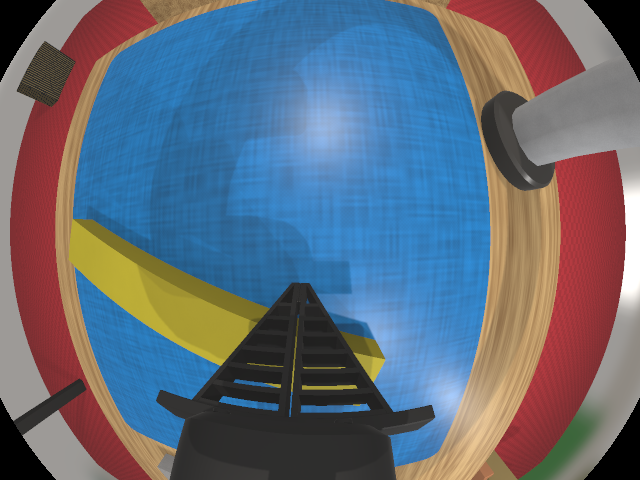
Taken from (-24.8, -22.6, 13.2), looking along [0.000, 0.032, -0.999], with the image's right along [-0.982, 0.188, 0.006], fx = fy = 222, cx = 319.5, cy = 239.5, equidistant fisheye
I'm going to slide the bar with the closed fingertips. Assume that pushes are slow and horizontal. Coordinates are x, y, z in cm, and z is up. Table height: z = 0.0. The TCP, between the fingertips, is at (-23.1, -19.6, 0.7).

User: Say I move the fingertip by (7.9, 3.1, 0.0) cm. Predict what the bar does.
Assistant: It slides, and turns clockwise by about 30° (seen from above).

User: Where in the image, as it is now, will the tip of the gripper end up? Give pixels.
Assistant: (201, 345)

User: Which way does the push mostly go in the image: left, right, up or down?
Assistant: left

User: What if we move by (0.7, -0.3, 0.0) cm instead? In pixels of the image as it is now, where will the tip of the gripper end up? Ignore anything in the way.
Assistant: (288, 286)

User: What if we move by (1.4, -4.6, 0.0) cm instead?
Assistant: (261, 215)

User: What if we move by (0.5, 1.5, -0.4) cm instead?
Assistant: (299, 312)
